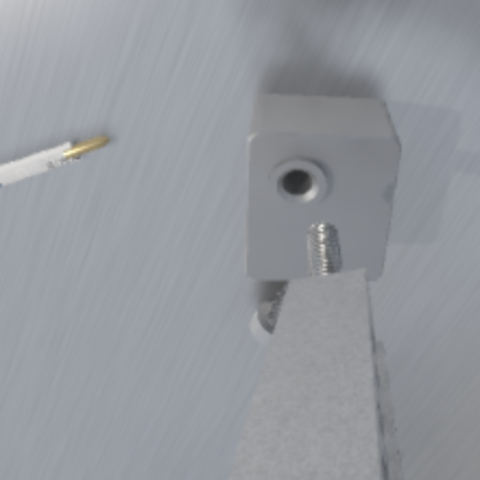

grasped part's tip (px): (322, 233)
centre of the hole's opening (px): (297, 186)
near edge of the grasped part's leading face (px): (321, 221)
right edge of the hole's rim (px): (313, 185)
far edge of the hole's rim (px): (298, 198)
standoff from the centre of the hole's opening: 20.1 mm
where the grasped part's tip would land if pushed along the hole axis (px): (318, 187)

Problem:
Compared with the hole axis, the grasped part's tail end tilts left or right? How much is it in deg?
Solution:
0.7° right

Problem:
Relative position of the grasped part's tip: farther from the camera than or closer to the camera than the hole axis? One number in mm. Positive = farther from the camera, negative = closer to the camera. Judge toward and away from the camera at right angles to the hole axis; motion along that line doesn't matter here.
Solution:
0.7
